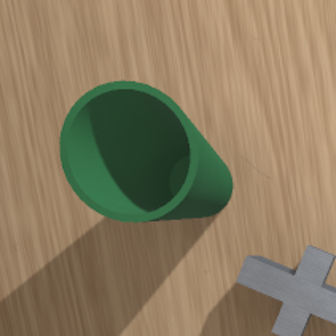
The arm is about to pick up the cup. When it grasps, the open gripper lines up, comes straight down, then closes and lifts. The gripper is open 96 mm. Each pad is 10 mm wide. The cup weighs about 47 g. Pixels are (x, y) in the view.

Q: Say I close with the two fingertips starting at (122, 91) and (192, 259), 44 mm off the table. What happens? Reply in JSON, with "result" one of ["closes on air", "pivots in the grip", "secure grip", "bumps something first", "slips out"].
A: {"result": "secure grip"}
